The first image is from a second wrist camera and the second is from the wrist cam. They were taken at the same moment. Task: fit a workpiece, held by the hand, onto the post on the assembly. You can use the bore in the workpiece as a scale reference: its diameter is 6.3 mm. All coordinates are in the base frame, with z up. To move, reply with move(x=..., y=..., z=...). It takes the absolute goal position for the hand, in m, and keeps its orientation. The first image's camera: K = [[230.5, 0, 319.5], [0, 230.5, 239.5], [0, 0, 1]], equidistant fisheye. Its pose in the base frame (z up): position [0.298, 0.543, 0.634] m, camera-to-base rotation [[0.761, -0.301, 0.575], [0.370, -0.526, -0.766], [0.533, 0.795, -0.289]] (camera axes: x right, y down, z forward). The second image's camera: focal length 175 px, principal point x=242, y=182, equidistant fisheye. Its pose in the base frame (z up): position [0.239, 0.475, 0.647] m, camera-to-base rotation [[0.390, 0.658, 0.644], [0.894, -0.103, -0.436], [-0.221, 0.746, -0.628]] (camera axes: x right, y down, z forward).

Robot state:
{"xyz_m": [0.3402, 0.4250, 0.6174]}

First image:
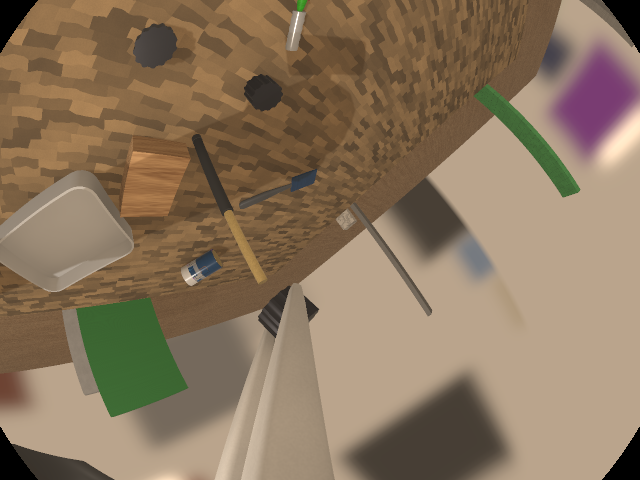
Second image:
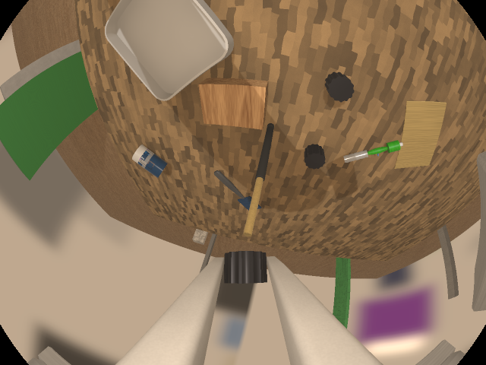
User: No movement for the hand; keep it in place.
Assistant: move(x=0.3402, y=0.4250, z=0.6174)
